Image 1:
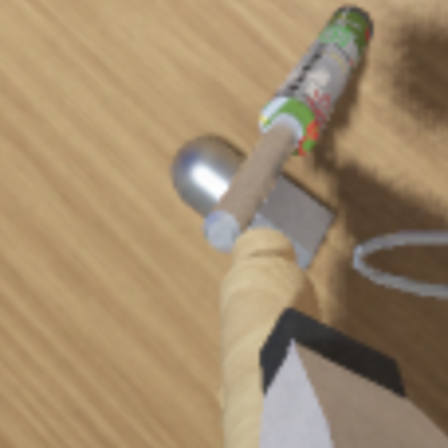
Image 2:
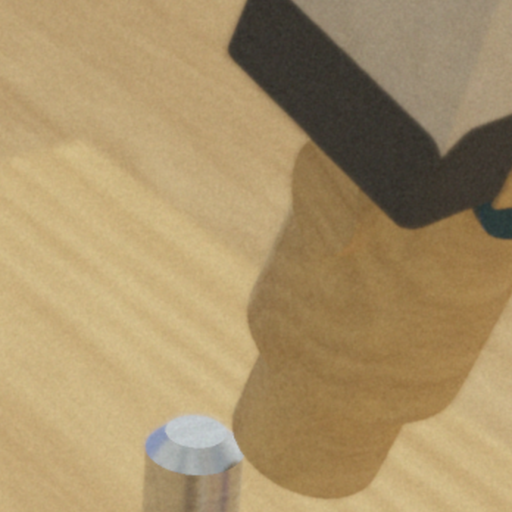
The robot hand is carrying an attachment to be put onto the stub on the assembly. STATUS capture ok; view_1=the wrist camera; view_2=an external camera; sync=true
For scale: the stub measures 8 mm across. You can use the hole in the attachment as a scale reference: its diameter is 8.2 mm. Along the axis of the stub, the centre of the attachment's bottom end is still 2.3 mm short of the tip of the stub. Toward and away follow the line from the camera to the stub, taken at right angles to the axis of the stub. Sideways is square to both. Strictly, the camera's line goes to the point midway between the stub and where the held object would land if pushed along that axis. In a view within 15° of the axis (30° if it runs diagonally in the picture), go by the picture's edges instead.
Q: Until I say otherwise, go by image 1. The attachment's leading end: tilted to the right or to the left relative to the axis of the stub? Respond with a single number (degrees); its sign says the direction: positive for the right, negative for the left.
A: -20
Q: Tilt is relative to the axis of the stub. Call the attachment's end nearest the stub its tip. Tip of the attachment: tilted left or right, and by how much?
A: Left by 20°
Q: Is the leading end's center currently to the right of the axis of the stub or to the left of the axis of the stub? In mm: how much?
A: right, 9 mm
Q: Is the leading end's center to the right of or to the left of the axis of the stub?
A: right
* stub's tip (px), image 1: x=219, y=235
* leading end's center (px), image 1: x=263, y=256
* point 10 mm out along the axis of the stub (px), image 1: x=204, y=259
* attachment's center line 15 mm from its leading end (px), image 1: x=269, y=313
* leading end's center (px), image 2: x=305, y=440
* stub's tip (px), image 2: x=196, y=431
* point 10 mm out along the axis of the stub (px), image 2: x=203, y=323
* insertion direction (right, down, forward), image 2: [-0.04, 0.88, 0.48]
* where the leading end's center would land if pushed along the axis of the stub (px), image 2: x=302, y=465
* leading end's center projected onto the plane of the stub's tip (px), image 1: x=266, y=251
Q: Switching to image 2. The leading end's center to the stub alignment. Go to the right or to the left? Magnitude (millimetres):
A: left, 9 mm
